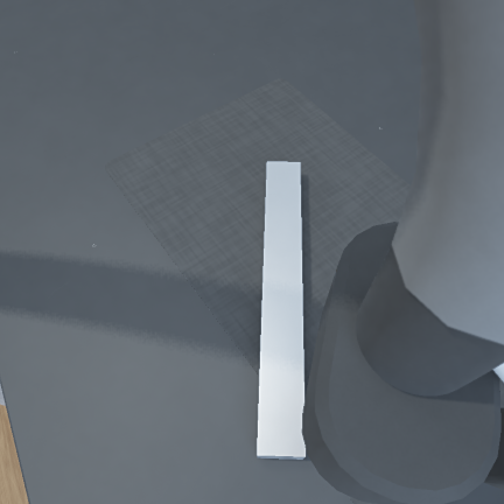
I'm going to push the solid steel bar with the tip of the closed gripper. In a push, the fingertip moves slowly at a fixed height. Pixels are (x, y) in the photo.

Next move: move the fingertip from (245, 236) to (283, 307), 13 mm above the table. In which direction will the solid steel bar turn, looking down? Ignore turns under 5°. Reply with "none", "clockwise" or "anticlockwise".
none
